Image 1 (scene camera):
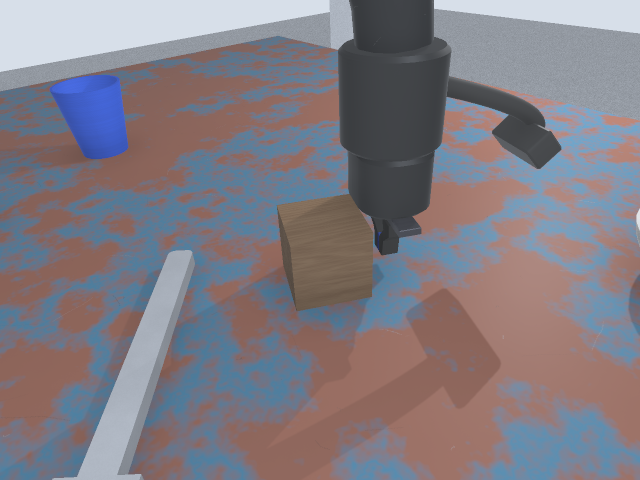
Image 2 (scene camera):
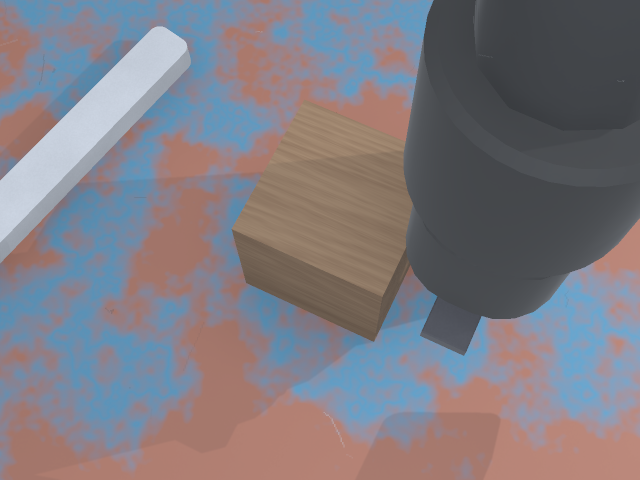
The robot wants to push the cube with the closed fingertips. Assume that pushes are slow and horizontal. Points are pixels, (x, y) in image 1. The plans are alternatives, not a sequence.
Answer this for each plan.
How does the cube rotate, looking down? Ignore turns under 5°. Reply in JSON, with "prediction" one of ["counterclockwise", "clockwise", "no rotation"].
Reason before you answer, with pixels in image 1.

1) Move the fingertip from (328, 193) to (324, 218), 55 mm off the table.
Center of mass: (324, 250)
The line of the push goes through the center of mass.
That leaves almost no lever to turn it.
Answer: {"prediction": "no rotation"}

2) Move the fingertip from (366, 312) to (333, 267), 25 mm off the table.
Center of mass: (324, 250)
Looking along the push, its line passes 1 mm right of the center of mass.
That leaves almost no lever to turn it.
Answer: {"prediction": "no rotation"}

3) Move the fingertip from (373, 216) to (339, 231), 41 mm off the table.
Center of mass: (324, 250)
The line of the push goes through the center of mass.
That leaves almost no lever to turn it.
Answer: {"prediction": "no rotation"}

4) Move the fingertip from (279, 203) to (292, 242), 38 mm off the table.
Center of mass: (324, 250)
Looking along the push, its line passes 24 mm right of the center of mass.
Pushing on the right turns it counterclockwise.
Answer: {"prediction": "counterclockwise"}

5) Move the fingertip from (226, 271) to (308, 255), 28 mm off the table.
Center of mass: (324, 250)
The line of the push goes through the center of mass.
That leaves almost no lever to turn it.
Answer: {"prediction": "no rotation"}

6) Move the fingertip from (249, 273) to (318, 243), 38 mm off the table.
Center of mass: (324, 250)
Looking along the push, its line passes 1 mm left of the center of mass.
That leaves almost no lever to turn it.
Answer: {"prediction": "no rotation"}
